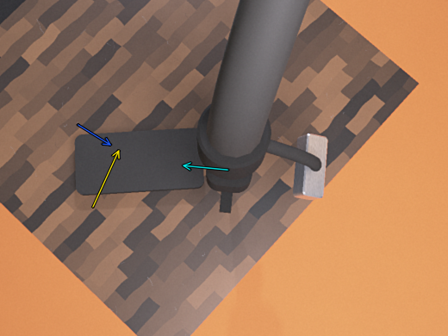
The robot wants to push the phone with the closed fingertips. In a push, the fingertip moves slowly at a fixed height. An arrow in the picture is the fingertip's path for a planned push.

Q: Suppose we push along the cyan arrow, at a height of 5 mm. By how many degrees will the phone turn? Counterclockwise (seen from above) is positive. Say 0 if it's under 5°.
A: 0
